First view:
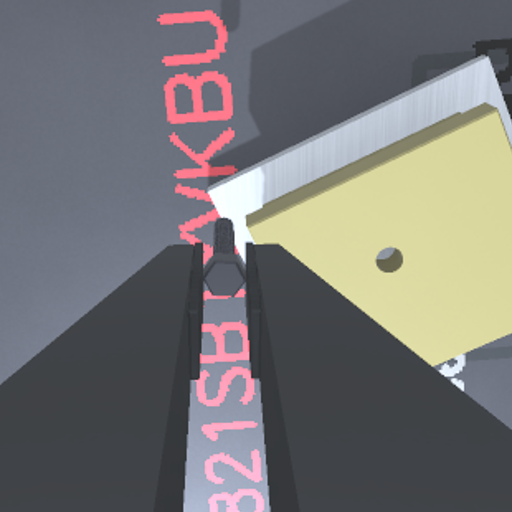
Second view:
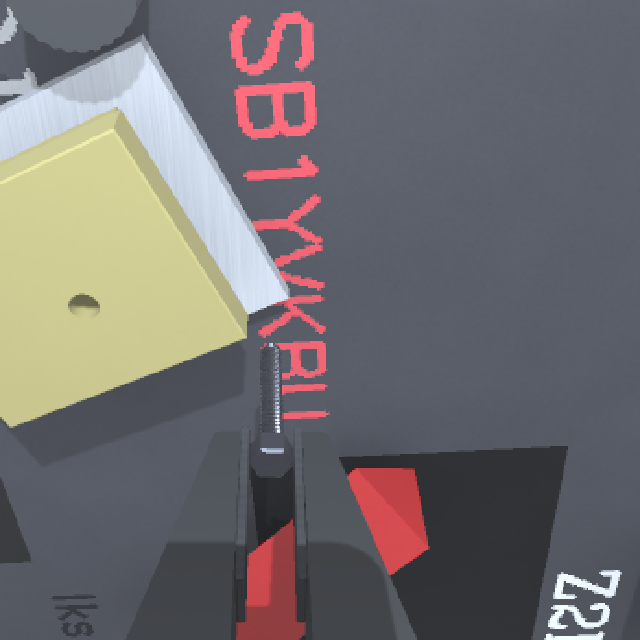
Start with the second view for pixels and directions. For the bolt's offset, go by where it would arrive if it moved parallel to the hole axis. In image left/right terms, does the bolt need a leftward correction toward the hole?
Yes
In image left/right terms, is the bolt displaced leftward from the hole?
No
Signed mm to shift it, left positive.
35 mm
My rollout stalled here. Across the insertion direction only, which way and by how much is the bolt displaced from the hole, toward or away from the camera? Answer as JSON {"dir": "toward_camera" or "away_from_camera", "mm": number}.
{"dir": "away_from_camera", "mm": 2}
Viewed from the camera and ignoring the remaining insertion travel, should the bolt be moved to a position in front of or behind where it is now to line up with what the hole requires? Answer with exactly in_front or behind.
in_front
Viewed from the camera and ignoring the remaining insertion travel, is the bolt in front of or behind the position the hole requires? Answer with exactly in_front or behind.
behind
